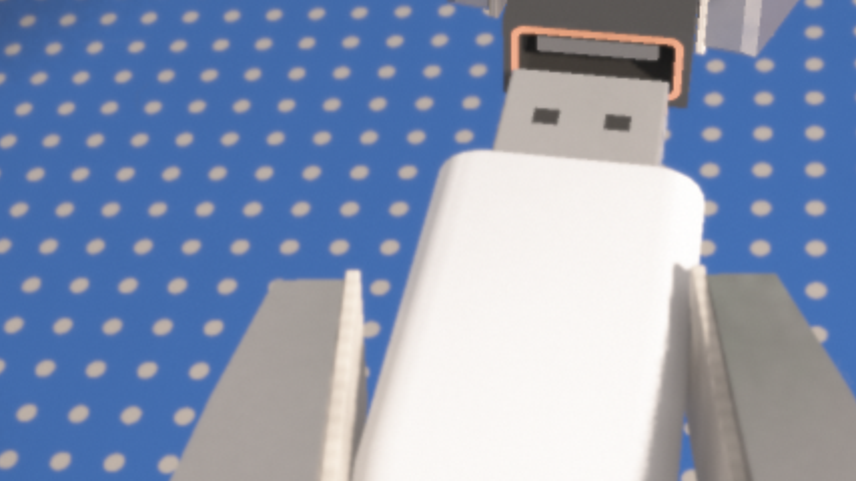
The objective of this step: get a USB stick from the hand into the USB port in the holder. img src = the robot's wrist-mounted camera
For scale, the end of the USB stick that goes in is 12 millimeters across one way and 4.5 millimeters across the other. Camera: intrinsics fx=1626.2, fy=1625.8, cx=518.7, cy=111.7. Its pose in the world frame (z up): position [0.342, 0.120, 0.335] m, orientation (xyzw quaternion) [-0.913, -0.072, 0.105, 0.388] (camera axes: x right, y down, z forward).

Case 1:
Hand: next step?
It's lined up and straight, so slide it straight in.
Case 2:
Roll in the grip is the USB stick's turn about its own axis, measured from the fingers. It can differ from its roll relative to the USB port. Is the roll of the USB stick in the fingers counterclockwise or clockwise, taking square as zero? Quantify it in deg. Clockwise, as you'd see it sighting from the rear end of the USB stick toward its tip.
0°
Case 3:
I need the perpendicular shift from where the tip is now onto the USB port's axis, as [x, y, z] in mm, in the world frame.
[0.0, 0.0, 0.0]
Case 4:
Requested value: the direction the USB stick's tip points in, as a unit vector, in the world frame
[-0.08, 0.99, -0.10]
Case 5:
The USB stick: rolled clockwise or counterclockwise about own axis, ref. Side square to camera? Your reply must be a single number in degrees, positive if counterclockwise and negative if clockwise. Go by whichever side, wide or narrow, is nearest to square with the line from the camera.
+7
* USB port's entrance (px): [595, 63]
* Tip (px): [589, 96]
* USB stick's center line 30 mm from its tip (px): [534, 387]
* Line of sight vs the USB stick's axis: 38°
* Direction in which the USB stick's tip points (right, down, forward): [0.15, -0.61, 0.78]
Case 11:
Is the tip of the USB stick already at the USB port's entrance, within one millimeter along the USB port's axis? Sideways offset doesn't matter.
No
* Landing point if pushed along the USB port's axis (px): [595, 63]
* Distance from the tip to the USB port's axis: 0.0 mm
